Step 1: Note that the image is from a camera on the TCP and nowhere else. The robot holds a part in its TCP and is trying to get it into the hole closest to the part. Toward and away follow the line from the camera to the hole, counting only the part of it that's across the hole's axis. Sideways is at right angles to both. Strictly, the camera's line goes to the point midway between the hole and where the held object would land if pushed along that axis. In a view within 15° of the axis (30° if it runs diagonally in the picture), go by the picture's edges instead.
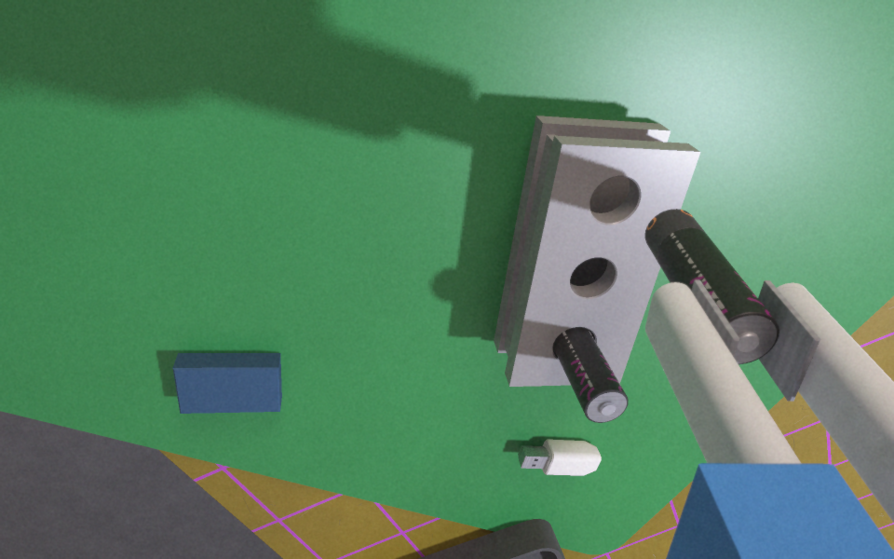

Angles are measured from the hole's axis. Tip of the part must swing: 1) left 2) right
1

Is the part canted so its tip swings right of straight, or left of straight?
Right

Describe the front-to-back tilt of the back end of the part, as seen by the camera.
Leaning toward the camera

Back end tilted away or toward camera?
toward

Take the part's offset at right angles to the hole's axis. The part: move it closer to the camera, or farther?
Closer

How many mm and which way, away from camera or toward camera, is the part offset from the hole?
8.0 mm away from the camera.

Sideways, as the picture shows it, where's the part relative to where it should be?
Too far right
